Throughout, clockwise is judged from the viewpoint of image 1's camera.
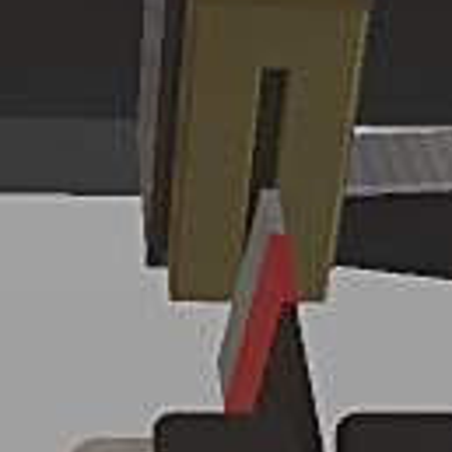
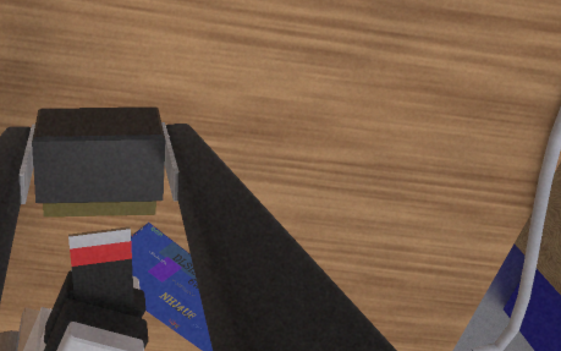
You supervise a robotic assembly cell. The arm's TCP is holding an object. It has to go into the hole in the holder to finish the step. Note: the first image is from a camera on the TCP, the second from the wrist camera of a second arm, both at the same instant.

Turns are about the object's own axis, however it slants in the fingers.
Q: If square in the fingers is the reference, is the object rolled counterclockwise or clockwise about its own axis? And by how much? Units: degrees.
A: clockwise, 7°
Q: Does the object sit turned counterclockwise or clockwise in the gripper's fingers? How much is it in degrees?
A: clockwise, 7°
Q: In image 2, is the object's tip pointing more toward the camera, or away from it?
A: toward
